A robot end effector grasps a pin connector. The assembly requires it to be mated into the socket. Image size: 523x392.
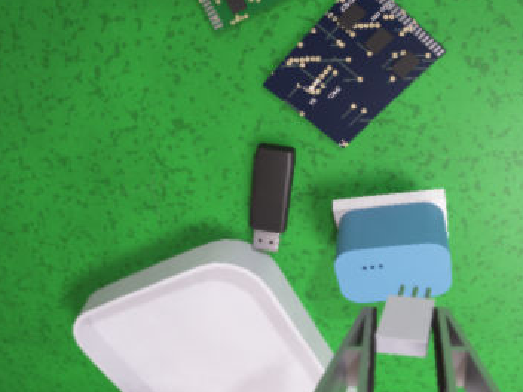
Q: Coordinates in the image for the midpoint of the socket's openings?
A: (372, 267)
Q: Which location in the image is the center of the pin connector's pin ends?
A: (415, 288)
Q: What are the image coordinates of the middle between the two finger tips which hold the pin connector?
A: (405, 317)
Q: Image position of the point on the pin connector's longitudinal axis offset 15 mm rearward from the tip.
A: (408, 317)
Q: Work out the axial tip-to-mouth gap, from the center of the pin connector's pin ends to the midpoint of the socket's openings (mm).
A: 63.9
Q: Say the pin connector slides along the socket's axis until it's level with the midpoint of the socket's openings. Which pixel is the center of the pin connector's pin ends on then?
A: (408, 161)
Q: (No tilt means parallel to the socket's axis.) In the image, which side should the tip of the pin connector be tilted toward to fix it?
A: Left
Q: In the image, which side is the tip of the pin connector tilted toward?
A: Right
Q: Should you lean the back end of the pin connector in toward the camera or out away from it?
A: away
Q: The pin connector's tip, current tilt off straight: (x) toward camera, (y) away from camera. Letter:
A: y
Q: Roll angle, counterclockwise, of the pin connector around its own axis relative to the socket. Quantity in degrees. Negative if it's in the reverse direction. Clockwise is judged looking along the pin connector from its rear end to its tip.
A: -7
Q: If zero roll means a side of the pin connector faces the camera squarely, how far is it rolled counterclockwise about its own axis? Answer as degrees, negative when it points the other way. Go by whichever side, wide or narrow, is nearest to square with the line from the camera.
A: 10
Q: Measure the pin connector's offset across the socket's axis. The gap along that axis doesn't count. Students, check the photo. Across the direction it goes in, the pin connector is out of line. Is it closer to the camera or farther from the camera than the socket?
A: Closer
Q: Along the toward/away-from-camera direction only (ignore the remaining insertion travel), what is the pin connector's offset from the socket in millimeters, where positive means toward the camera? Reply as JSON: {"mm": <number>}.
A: {"mm": 51.7}
